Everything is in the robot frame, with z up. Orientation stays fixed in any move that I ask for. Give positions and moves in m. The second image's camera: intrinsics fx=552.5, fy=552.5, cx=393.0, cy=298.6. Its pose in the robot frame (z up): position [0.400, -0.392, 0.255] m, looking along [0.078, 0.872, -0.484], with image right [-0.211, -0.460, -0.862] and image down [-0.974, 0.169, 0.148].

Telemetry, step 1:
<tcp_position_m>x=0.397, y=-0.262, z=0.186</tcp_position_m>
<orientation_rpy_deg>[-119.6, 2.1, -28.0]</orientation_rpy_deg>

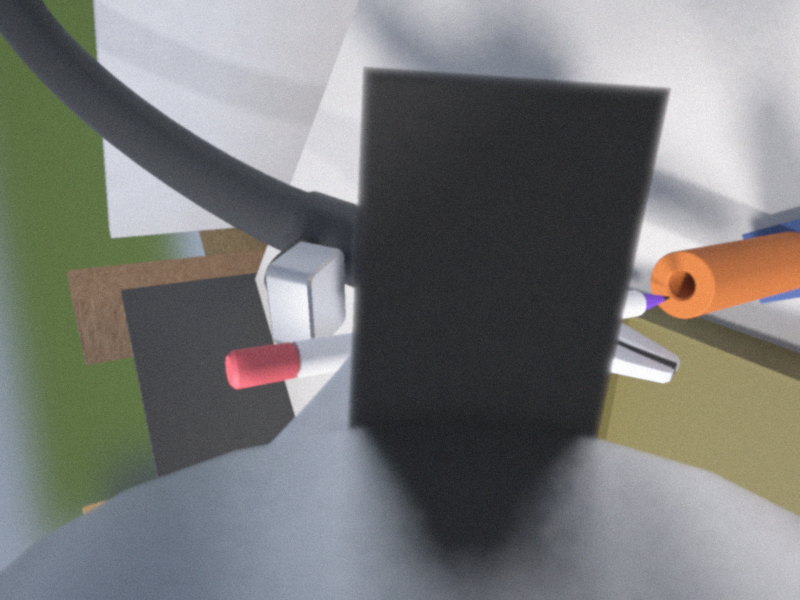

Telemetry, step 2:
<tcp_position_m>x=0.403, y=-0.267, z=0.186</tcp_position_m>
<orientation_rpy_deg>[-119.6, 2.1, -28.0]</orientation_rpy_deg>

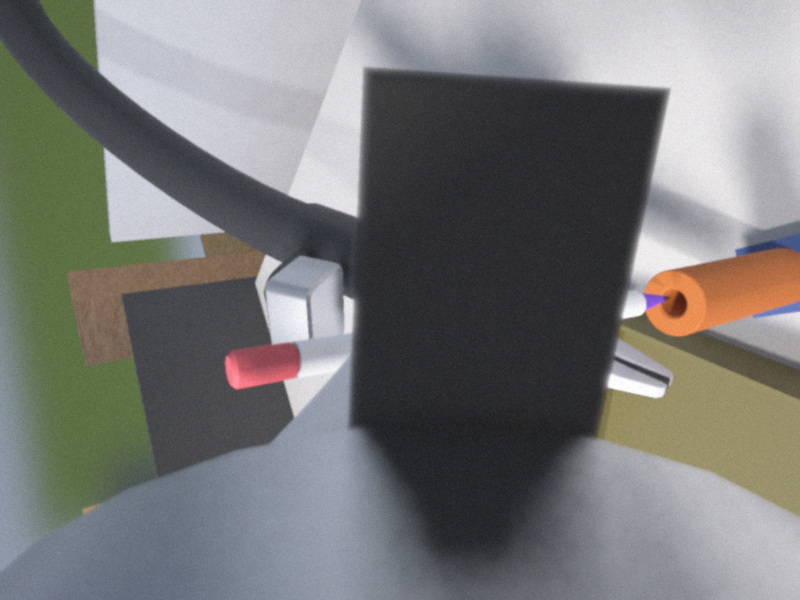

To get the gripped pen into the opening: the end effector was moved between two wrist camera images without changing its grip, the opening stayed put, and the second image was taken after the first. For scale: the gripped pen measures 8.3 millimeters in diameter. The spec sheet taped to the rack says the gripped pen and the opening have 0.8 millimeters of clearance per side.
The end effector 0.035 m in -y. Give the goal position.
x=0.403, y=-0.302, z=0.186
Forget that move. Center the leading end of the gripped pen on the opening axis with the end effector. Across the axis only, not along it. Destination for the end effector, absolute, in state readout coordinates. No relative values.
x=0.401, y=-0.263, z=0.186
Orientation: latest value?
[-119.6, 2.1, -28.0]
